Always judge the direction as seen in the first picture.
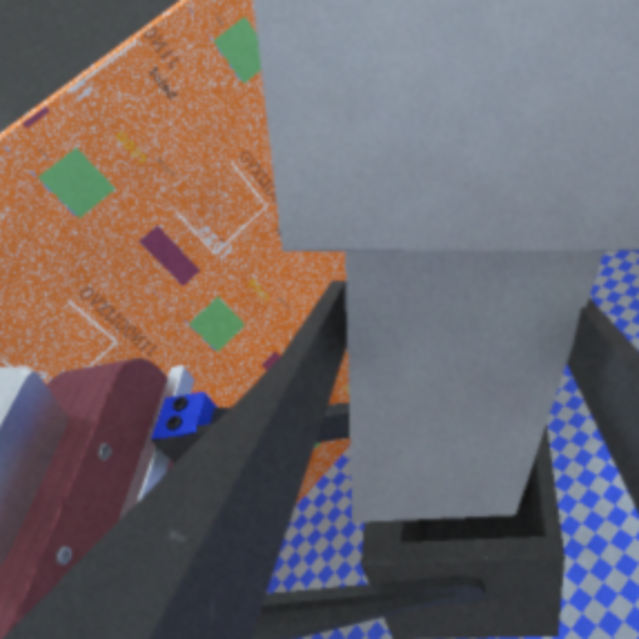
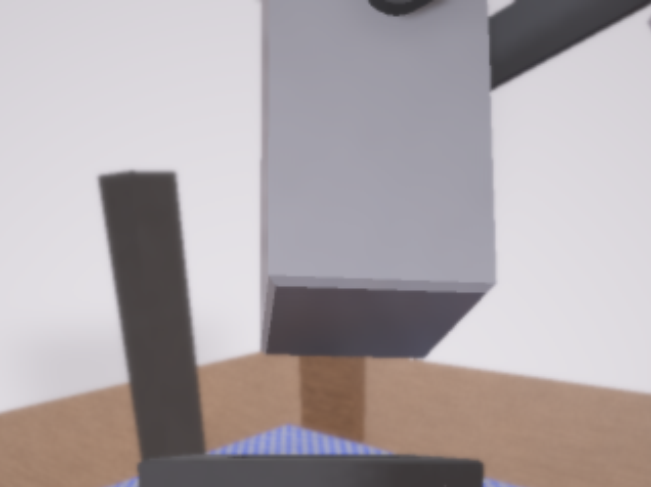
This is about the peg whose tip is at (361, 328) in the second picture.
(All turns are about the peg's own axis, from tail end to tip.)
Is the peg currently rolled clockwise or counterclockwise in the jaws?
Counterclockwise
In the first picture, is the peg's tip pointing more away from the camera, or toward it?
Away
